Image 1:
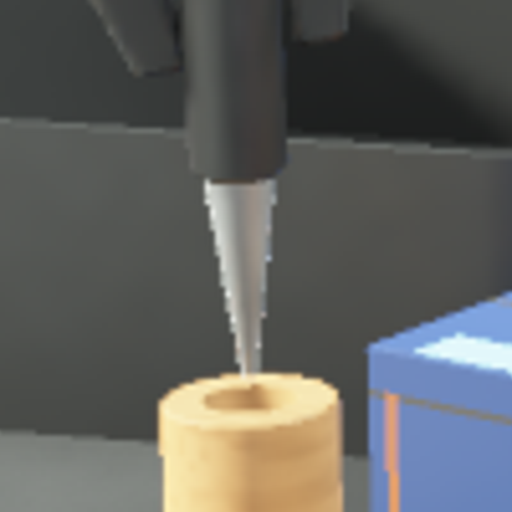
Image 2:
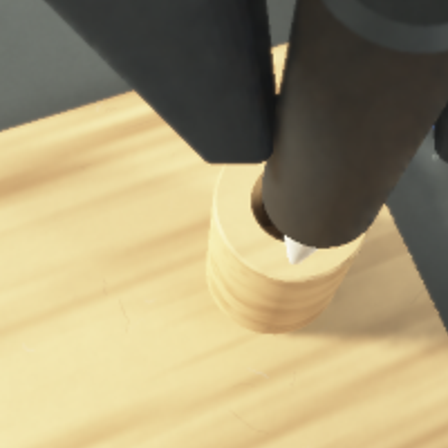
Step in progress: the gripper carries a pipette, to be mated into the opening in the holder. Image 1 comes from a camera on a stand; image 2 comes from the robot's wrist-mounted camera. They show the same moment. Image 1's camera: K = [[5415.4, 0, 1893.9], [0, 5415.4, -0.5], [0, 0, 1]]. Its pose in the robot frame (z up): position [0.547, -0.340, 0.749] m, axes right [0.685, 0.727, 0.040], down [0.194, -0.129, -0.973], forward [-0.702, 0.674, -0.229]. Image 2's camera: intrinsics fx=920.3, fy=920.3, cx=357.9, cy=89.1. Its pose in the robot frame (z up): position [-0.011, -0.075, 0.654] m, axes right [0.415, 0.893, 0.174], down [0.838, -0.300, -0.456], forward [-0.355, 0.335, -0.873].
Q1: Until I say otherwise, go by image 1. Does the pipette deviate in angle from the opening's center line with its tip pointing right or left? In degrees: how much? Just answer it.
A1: 1 degree right

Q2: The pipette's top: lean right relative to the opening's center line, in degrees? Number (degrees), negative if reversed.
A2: -1

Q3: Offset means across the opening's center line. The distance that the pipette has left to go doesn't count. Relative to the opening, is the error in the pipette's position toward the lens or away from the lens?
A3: Toward the lens

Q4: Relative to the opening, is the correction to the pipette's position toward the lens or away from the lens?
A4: Away from the lens

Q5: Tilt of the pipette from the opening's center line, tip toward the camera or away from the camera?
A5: Away
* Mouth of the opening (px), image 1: [250, 399]
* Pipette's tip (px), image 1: [249, 378]
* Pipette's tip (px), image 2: [295, 258]
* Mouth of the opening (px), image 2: [294, 201]
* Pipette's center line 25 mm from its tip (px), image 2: [319, 195]
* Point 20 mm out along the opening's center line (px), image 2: [315, 137]
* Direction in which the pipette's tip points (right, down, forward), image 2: [-0.15, 0.40, 0.90]
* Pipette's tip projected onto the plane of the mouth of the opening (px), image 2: [290, 271]
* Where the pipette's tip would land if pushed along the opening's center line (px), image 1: [251, 422]
